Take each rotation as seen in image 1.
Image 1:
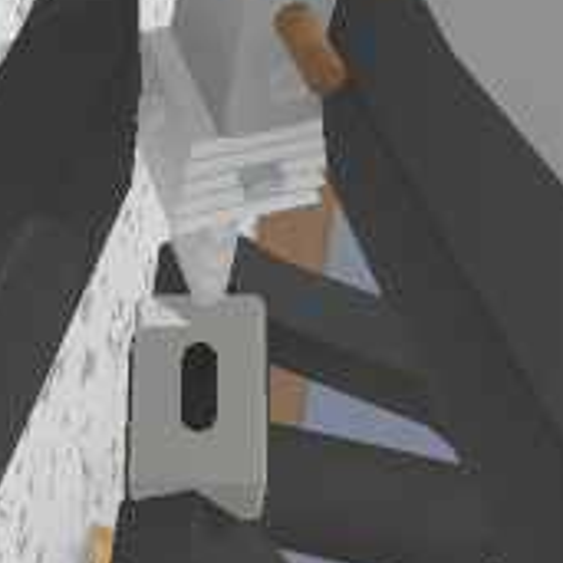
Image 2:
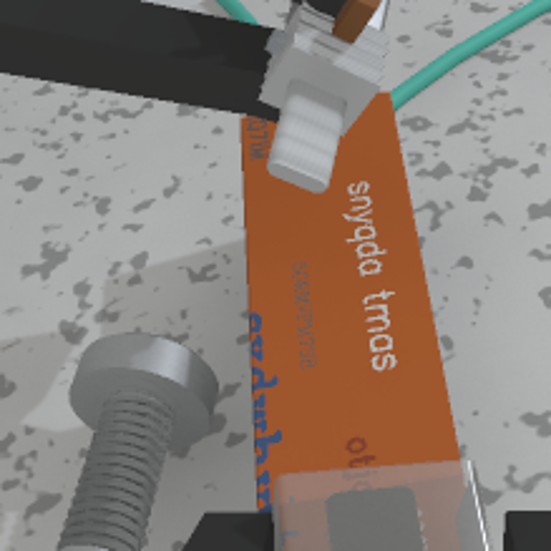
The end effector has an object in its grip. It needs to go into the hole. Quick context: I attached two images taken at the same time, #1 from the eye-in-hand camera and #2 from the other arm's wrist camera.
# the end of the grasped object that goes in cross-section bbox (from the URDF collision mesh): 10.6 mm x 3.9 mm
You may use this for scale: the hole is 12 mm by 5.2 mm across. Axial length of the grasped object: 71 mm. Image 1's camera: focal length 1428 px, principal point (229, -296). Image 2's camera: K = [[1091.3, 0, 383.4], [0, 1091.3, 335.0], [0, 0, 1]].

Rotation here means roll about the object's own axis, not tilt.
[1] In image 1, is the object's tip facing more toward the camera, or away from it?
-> Away

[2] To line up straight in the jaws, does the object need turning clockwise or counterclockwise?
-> Clockwise

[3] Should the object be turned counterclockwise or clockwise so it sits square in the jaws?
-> Clockwise
